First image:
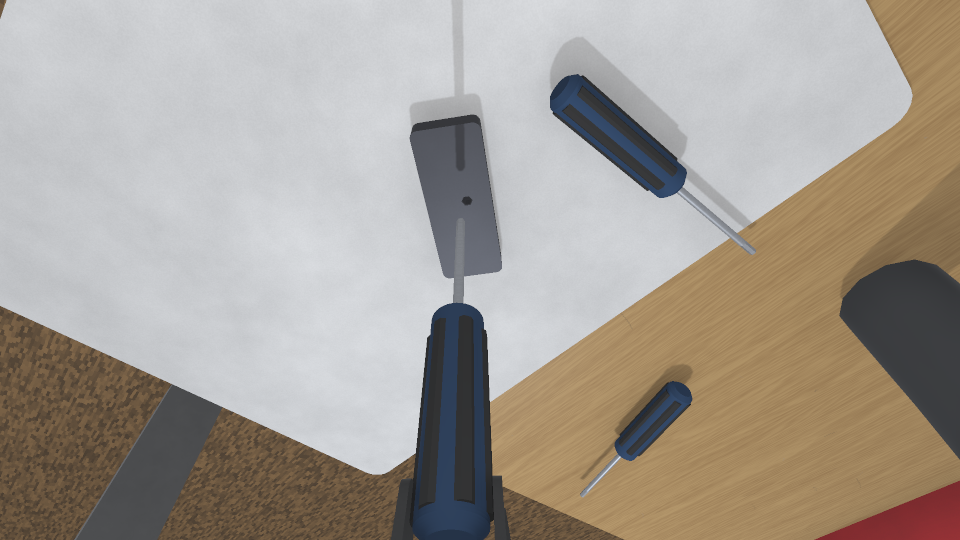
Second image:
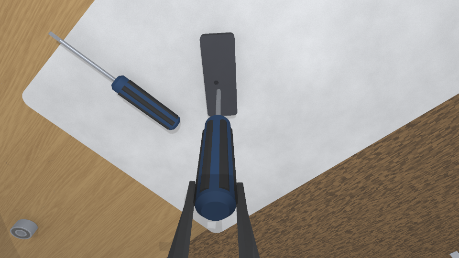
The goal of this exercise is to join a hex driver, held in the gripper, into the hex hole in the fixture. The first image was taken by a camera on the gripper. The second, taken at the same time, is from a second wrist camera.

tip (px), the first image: [460, 221]
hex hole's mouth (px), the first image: [467, 200]
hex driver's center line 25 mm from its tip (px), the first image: [459, 251]
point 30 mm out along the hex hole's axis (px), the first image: [466, 233]
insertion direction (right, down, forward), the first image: [-0.02, -0.59, 0.80]
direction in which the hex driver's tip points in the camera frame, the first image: [-0.02, -0.59, 0.80]
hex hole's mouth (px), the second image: [216, 82]
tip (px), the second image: [218, 90]
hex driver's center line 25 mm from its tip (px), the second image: [218, 101]
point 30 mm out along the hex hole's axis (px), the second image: [215, 93]
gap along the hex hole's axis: 20 mm
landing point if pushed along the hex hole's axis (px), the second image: [218, 83]
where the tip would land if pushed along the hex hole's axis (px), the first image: [461, 200]
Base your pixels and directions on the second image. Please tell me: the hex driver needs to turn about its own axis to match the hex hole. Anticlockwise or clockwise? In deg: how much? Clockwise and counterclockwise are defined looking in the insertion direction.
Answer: Can't tell exactly from this view: somewhere between 22° clockwise and 12° anticlockwise. A closer look or another angle would help.
